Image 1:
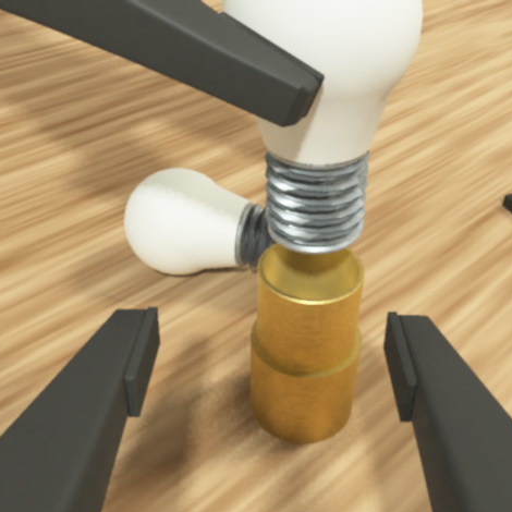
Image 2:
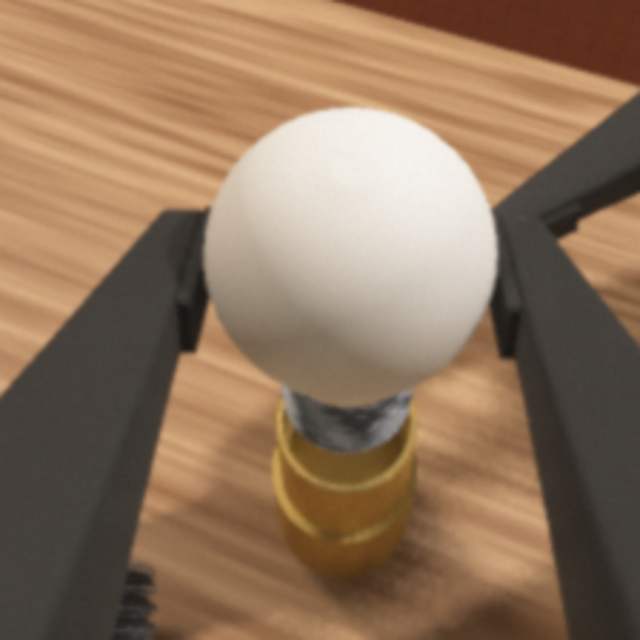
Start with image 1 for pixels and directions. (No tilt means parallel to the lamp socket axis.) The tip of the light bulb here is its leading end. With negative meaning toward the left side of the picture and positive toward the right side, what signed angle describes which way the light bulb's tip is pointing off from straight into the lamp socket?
+2°
